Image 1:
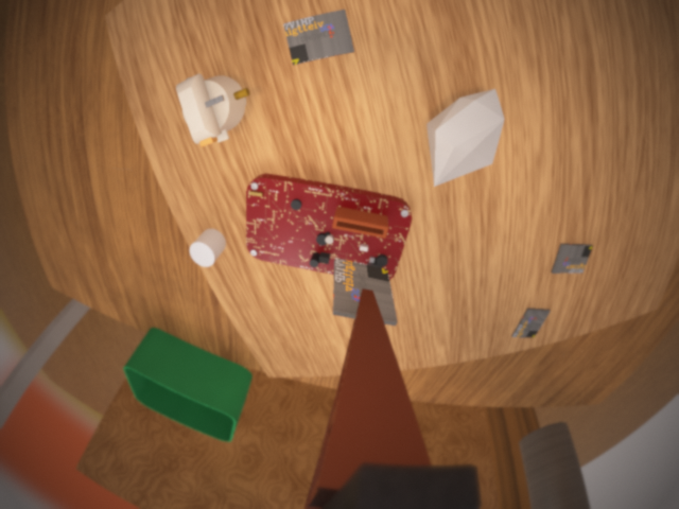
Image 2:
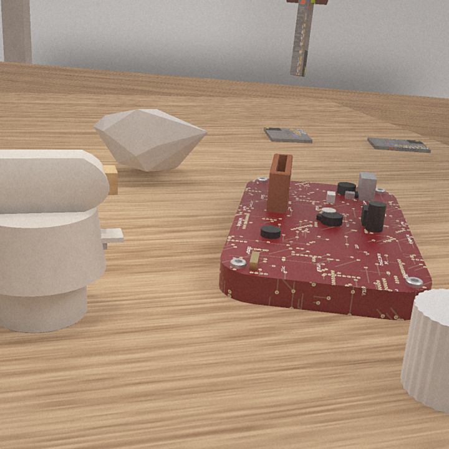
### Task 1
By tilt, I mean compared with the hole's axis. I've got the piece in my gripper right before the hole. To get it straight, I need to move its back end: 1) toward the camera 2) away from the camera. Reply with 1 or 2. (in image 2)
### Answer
1
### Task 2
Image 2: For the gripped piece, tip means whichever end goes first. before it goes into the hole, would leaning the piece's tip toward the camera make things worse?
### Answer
yes
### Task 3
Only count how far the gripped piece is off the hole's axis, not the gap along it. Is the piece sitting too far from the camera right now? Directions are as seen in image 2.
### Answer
Yes
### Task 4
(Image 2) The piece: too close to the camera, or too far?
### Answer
Too far
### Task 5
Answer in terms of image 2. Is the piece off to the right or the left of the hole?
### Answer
It's off to the right.
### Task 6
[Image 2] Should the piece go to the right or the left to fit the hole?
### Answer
It should go to the left.
